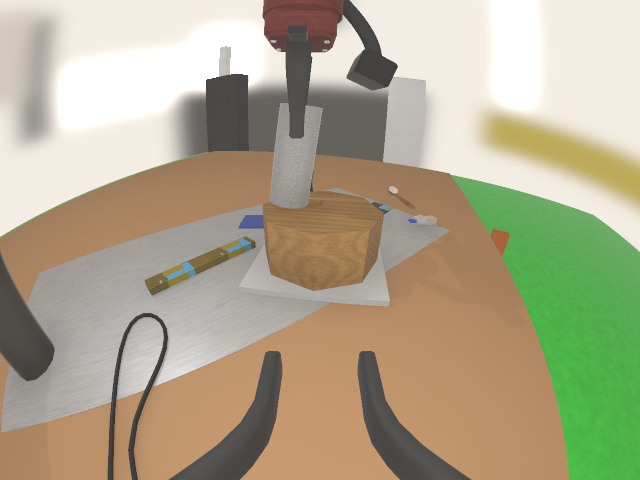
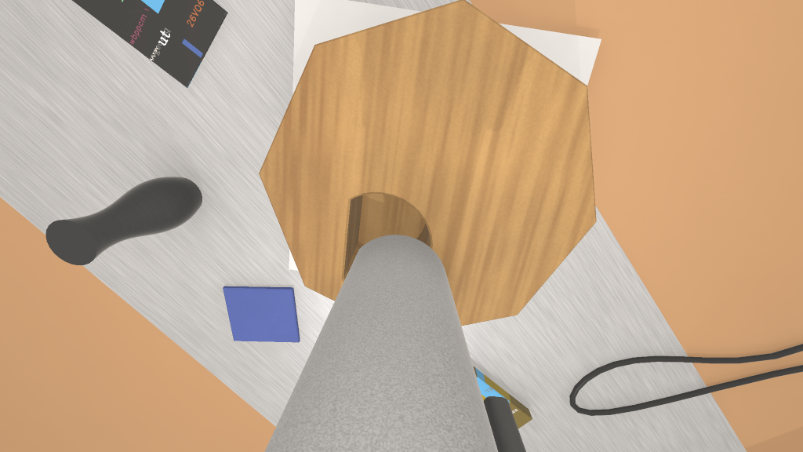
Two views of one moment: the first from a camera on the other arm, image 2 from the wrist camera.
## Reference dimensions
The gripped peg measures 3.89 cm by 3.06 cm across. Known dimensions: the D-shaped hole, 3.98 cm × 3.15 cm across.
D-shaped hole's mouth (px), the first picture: [303, 201]
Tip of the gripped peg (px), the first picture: [288, 201]
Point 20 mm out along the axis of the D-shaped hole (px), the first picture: [303, 182]
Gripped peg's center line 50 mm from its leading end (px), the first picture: [294, 152]
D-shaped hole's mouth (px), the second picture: [377, 245]
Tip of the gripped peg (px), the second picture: [395, 284]
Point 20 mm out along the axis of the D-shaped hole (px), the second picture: [371, 270]
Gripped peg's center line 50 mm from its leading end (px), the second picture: [388, 364]
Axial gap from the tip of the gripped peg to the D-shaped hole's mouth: 3 mm
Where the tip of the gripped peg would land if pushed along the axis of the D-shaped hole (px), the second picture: [396, 280]
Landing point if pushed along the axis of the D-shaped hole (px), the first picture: [289, 203]
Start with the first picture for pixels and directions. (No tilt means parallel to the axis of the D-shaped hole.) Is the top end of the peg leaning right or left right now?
Right
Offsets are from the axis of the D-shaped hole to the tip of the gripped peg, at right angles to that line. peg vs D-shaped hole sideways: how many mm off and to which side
15 mm, left
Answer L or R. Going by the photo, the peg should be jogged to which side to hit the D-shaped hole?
R
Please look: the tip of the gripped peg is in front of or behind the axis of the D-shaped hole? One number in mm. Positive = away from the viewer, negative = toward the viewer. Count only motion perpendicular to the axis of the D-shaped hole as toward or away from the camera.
-6
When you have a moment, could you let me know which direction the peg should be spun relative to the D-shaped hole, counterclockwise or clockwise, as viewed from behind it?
Clockwise
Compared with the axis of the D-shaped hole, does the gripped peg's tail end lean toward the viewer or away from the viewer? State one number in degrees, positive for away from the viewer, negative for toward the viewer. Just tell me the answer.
-1
